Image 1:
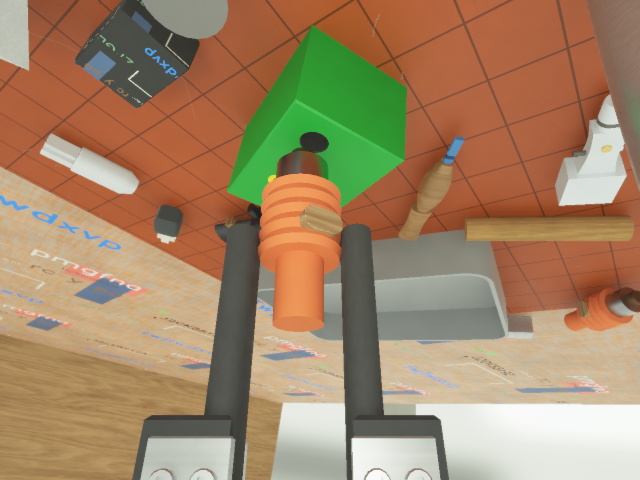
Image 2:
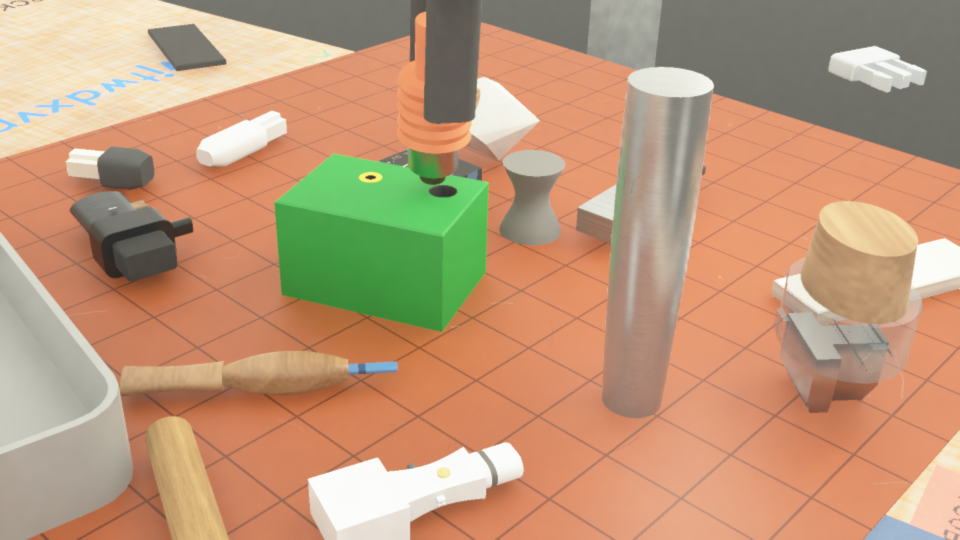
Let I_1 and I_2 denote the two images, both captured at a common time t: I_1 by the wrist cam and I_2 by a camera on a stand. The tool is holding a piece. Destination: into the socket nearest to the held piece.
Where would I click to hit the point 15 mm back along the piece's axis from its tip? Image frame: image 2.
x=433, y=140
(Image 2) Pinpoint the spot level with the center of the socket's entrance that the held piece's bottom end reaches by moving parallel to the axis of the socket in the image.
x=432, y=187
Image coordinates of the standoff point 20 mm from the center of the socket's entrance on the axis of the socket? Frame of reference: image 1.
x=305, y=190
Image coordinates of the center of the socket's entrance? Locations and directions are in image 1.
x=314, y=142
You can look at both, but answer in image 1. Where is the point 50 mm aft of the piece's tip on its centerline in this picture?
x=299, y=294
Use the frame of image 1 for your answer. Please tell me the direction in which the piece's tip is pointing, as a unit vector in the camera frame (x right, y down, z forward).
[0.00, -0.87, 0.49]
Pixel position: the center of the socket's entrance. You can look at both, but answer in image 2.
x=443, y=191
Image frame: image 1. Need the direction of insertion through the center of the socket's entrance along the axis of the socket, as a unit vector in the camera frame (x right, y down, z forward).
[0.13, -0.87, 0.48]
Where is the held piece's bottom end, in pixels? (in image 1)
x=302, y=156
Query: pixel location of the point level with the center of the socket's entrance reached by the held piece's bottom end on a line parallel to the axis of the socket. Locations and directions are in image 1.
x=304, y=148
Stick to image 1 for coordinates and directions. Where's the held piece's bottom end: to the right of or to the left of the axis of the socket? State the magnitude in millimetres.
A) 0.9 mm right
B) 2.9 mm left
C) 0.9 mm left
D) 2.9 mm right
B
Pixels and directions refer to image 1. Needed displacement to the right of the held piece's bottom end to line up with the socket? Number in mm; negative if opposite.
+2.9
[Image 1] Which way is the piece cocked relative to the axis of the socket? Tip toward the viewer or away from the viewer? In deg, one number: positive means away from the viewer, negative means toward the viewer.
+1
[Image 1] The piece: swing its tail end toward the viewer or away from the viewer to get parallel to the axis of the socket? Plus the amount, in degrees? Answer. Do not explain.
Away, 1 degree
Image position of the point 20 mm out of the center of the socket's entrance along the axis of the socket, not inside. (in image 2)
x=443, y=137
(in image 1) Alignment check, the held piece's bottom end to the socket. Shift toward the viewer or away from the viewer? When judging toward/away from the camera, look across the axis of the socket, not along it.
Toward
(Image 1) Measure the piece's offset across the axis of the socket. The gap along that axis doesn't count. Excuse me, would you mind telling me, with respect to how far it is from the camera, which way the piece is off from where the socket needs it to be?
Too far from the camera
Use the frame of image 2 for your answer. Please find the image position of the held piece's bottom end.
x=432, y=178
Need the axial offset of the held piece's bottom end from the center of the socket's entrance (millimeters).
3.6 mm
